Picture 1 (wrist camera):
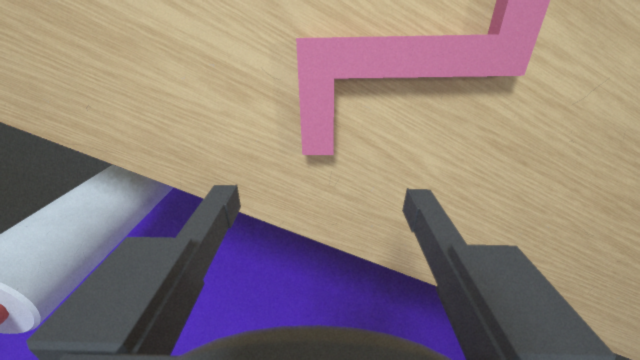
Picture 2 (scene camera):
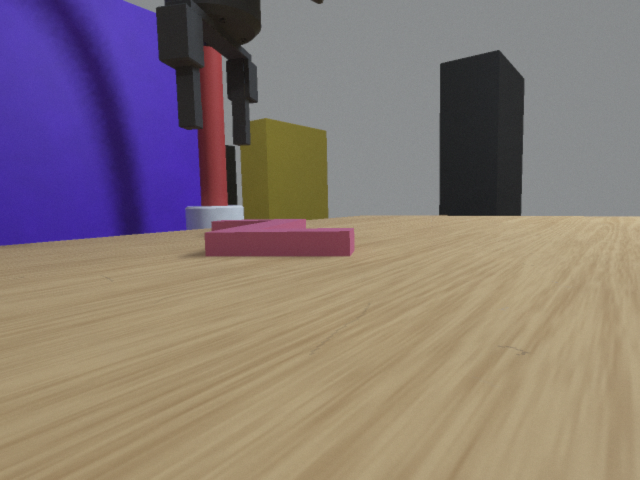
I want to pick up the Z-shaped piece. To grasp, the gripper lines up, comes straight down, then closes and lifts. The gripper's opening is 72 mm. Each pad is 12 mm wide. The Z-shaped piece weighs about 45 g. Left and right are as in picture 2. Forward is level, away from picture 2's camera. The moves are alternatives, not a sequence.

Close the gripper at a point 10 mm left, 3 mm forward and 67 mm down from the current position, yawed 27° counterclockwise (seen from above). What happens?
A finger catches its edge, and pushes it aside.

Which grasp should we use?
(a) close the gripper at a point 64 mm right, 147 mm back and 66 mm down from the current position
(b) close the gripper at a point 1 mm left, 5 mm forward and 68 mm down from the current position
(b)

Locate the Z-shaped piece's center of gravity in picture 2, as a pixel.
[267, 232]

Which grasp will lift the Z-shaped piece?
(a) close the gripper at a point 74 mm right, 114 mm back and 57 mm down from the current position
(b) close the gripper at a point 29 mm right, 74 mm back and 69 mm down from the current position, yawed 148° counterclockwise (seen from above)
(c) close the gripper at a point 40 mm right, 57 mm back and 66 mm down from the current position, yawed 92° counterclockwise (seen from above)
(c)

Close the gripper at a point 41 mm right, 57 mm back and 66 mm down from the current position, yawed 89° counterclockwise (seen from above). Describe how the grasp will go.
It's held firmly, and lifts cleanly.

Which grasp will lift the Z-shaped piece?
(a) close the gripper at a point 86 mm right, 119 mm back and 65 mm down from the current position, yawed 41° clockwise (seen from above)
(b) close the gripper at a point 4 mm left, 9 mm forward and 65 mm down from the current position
(b)
